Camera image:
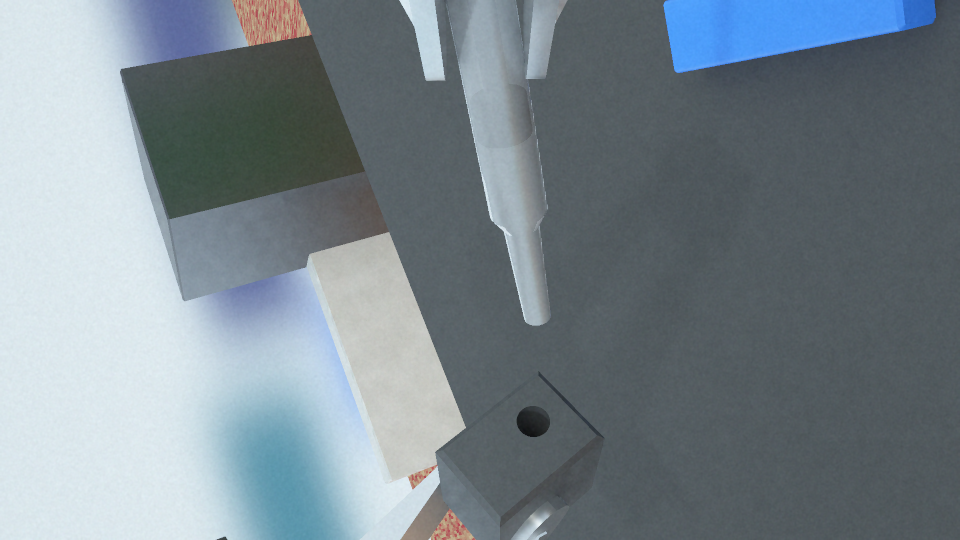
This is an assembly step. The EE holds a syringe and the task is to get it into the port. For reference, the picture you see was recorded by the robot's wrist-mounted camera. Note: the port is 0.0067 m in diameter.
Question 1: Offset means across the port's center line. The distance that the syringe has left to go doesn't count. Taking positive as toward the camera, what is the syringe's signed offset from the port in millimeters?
-7.4 mm
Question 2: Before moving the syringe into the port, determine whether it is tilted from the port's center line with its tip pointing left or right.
right
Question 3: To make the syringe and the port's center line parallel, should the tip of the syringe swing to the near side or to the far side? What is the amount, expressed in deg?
far side, 16 deg
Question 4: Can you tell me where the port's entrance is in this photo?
(533, 421)
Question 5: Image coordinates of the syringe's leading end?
(537, 316)
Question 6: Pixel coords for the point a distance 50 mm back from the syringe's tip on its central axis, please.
(490, 53)
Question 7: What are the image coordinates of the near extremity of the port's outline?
(532, 437)
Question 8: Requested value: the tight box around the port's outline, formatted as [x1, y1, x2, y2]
[516, 405, 550, 437]
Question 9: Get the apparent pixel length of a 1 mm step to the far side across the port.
4.7
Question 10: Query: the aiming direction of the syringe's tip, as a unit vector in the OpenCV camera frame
[0.17, 0.77, 0.62]
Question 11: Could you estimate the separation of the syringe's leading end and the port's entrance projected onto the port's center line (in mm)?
28.1 mm
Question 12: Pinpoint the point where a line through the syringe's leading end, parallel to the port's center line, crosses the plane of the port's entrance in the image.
(532, 387)
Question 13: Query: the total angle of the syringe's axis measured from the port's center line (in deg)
19 deg
